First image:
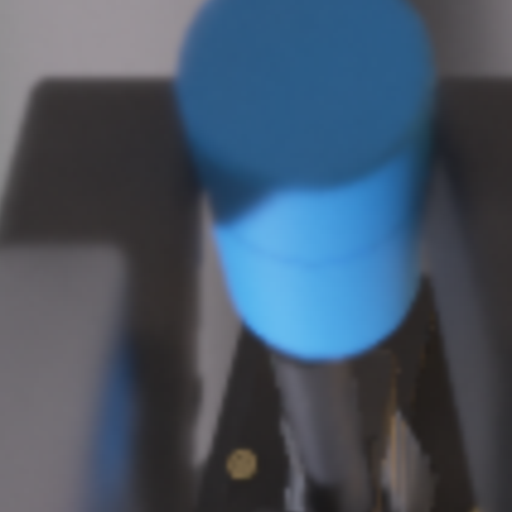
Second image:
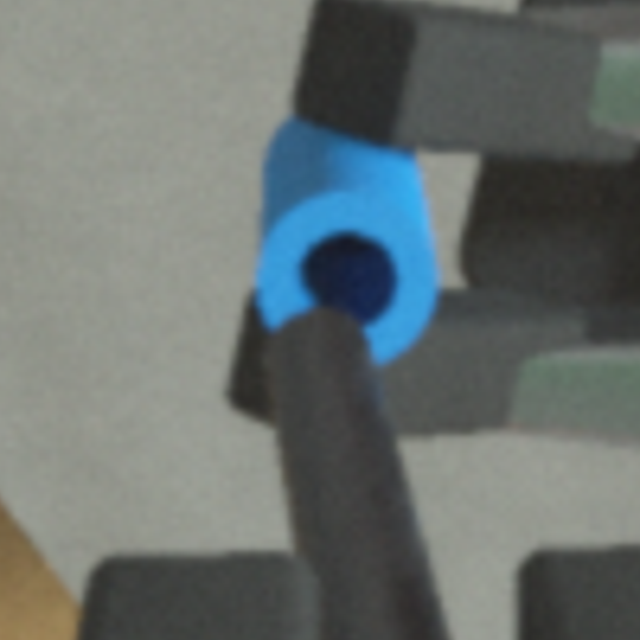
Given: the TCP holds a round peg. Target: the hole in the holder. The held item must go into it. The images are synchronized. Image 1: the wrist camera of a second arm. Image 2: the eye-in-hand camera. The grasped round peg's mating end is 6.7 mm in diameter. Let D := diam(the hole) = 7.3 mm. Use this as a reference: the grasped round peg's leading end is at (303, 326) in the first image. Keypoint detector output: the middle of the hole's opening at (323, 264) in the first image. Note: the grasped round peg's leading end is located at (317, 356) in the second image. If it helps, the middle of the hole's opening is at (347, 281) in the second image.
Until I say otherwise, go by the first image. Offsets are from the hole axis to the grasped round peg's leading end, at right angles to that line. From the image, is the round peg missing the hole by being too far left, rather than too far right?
Yes
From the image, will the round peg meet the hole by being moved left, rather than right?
No
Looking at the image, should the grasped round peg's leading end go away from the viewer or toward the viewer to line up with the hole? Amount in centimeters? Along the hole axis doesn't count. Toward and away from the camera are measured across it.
toward, 0.32 cm
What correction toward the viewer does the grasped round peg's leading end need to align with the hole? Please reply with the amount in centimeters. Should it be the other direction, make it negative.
0.32
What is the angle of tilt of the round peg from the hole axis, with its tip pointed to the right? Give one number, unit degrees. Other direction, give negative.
-1
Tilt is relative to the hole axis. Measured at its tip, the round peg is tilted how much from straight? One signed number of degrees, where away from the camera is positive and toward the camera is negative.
+4°
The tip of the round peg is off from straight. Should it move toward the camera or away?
toward
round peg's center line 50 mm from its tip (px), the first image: (335, 469)
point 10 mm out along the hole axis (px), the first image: (326, 300)
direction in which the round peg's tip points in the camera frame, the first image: [-0.09, -0.35, -0.93]
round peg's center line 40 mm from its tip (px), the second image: (373, 614)
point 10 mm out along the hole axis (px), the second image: (349, 317)
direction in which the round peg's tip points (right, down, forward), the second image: [-0.05, -0.44, 0.90]
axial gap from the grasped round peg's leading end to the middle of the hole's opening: 3.05 cm
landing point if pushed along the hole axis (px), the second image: (314, 240)
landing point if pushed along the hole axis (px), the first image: (288, 223)
